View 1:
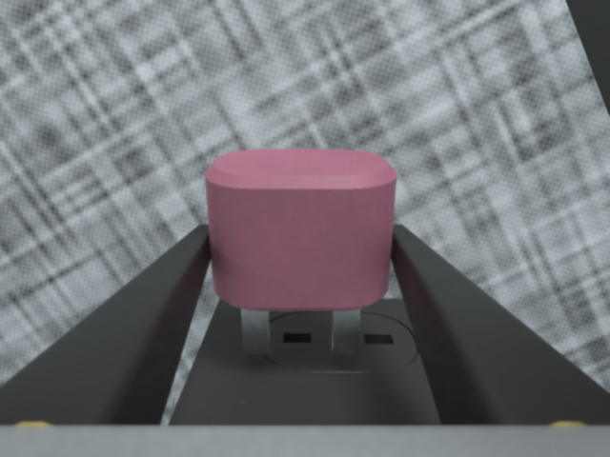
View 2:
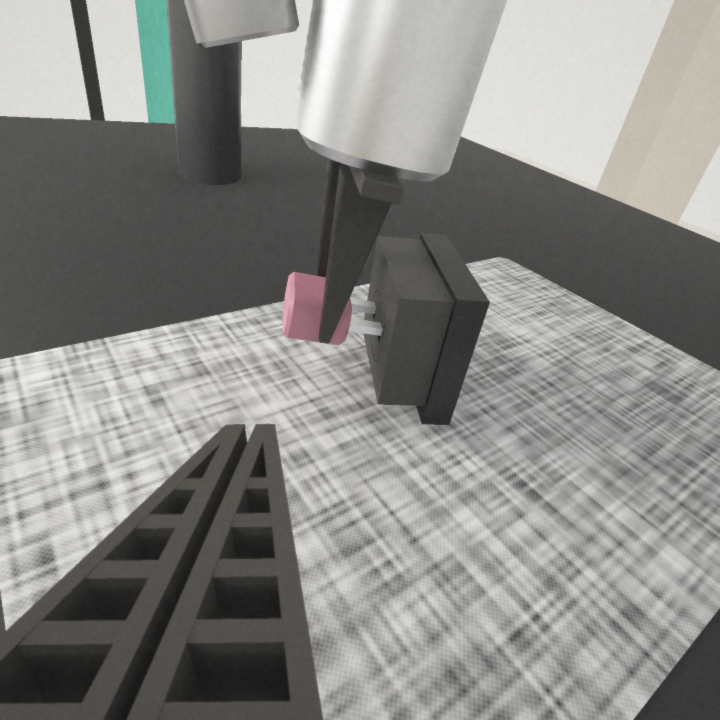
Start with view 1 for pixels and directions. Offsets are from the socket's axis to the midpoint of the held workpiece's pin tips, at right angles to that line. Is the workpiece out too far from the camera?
No

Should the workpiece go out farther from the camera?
Yes

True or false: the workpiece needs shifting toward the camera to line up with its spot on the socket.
False

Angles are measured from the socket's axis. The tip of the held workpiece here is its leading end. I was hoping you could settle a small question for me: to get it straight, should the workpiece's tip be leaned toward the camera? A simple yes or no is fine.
Yes

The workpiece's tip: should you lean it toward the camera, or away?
toward

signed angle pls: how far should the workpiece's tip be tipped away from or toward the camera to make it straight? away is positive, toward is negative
-6.8°

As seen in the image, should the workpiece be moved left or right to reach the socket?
Right

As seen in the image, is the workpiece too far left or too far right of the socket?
Too far left

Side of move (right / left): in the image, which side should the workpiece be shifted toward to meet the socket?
Right
